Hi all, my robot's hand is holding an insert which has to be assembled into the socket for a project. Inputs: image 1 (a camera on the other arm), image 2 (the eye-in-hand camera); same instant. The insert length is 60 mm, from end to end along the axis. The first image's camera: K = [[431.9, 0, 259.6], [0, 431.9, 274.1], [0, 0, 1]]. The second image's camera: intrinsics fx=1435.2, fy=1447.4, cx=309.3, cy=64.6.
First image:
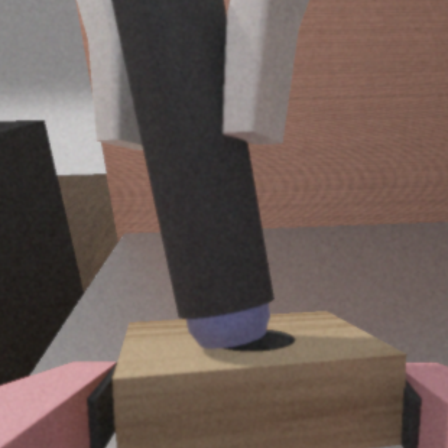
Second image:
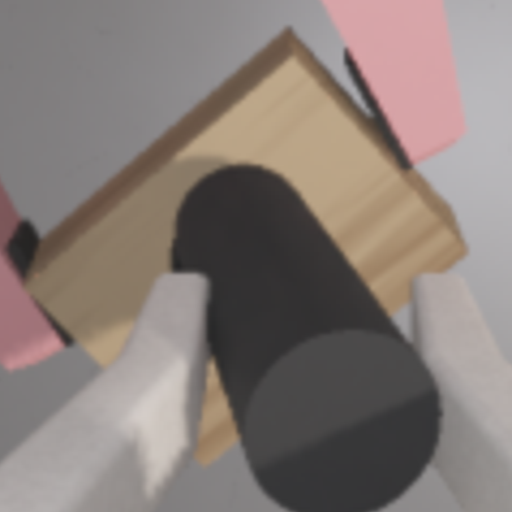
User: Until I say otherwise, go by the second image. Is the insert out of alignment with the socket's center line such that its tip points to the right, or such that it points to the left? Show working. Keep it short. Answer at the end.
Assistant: Tip at (233, 215)
50 mm back along its center line: (320, 381)
If it were straight, that would be at (230, 410)
The difference has a component of 88.9 px to the right
At about 10.62 px/mm, that's 88.9 / 10.62 = 8.4 mm
Its rear end leans asin(8.4 / 50) = 10° that way, so its tip points to the left
So: Left
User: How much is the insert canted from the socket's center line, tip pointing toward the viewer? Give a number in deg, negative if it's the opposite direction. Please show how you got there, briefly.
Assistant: Tip at (233, 215)
50 mm back along its center line: (320, 381)
If it were straight, that would be at (230, 410)
The difference has a component of 25.4 px toward the viewer
At about 9.68 px/mm, that's 25.4 / 9.68 = 2.6 mm
Its rear end leans asin(2.6 / 50) = 3° that way, so its tip points away from the viewer
So: -3
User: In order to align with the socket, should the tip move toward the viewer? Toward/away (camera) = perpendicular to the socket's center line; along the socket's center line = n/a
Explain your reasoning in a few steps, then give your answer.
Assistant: The second image: tip at (233, 215), socket at (231, 258)
The first image: tip at (232, 338), socket at (252, 339)
Let g be the gap along the axis, d the offset away from the second image's camera, and s the offset to the right in the second image
s ≈ 0.2 mm
In the second image it looks -5.4 mm out along the axis: 0.39 g + 0.92 d = -5.4
In the first image it looks 0.2 mm out along the axis: 0.96 g + 0.23 d + 0.14 s = 0.2
Solving: g = 1.8 mm, d = -6.6 mm
So: No
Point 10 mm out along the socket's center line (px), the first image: (252, 286)
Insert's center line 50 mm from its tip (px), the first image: (176, 44)
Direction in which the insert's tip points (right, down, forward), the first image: [0.18, 0.98, 0.09]
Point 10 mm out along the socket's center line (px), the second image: (231, 290)
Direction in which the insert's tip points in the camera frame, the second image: [-0.21, -0.21, 0.95]
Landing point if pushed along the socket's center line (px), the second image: (233, 210)
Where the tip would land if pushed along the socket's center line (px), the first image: (232, 348)
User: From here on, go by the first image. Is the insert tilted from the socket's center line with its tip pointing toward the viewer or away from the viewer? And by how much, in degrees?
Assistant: Toward, 3°
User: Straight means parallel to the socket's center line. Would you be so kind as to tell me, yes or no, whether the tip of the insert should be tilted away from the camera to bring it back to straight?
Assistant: Yes
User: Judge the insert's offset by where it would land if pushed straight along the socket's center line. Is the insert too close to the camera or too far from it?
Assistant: Too close
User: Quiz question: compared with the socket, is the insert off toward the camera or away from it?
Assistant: Toward it
